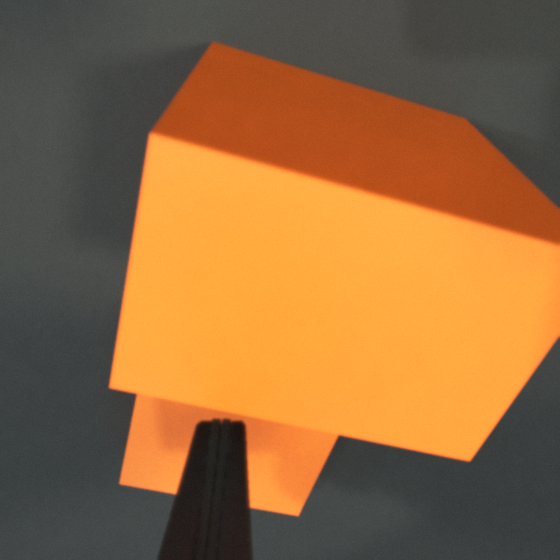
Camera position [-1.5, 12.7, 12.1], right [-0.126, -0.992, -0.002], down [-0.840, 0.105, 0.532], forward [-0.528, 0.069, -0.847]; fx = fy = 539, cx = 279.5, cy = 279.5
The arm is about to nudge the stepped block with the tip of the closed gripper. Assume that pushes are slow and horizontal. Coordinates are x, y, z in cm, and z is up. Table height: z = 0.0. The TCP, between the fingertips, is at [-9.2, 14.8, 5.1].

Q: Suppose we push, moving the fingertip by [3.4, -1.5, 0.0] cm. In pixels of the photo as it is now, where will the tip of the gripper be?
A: [281, 269]

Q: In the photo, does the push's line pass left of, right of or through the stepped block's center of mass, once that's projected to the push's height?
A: Left of it

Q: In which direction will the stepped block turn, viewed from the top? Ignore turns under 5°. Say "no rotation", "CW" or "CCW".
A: CW

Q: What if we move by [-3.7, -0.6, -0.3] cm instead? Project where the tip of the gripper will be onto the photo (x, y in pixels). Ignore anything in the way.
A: [279, 532]

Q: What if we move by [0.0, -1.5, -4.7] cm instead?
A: [295, 287]

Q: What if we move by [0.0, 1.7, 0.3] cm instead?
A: [131, 452]

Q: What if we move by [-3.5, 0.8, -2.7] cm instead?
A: [226, 446]

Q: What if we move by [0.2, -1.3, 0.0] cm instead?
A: [287, 419]

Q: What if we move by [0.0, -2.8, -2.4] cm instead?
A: [355, 337]
